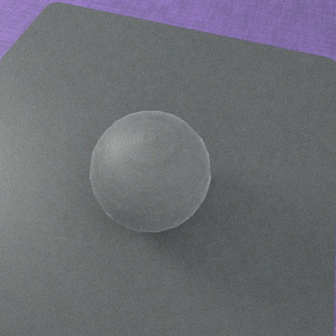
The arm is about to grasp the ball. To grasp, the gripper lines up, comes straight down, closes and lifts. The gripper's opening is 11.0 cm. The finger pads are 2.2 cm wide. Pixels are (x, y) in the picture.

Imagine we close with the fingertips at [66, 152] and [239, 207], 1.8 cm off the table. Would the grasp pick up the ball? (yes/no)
yes
